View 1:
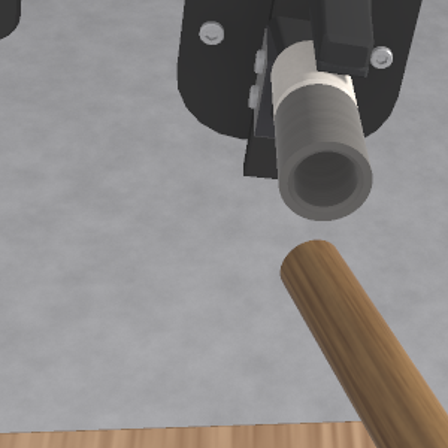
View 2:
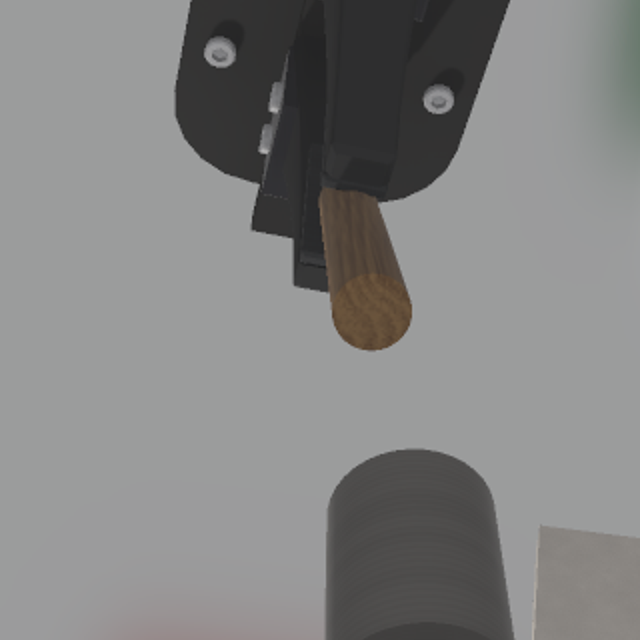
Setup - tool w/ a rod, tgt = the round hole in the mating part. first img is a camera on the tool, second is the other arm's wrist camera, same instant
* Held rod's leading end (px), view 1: [310, 266]
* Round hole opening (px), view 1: [326, 182]
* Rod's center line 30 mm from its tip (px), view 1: [417, 439]
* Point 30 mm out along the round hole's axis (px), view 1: [346, 319]
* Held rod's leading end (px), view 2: [372, 312]
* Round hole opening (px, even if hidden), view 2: [411, 517]
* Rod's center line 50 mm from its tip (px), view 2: [348, 205]
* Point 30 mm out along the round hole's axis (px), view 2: [397, 313]
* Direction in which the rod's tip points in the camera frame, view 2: [0.10, 0.22, -0.97]
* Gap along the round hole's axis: 23.6 mm
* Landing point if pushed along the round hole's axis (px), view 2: [377, 475]
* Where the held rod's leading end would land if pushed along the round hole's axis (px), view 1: [299, 164]
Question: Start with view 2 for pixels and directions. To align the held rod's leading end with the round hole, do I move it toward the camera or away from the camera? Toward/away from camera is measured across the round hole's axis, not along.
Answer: Away
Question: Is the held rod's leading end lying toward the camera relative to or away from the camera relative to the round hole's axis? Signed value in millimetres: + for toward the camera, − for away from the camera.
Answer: 4.1
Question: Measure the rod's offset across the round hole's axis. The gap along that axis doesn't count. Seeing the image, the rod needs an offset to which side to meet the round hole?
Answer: The right
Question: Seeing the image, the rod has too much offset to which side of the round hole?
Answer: The left
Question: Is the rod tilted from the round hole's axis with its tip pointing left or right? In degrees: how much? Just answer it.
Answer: Right, 3°
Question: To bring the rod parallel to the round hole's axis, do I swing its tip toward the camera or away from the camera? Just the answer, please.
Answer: Away
